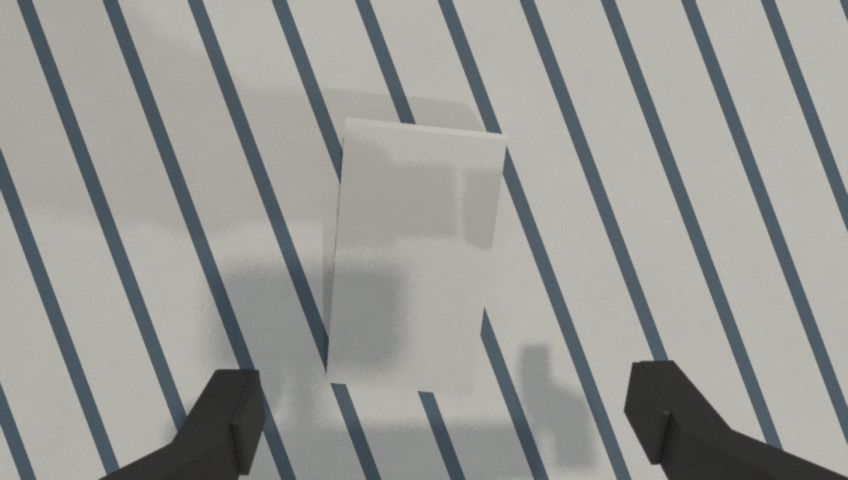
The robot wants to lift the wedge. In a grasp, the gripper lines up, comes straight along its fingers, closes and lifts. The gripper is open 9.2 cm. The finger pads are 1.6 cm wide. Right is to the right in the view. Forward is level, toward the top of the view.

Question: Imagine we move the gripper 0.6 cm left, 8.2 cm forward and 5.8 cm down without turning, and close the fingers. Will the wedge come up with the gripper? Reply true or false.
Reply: false

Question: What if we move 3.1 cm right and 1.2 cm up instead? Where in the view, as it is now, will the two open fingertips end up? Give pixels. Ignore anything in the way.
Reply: [387, 406] and [778, 397]
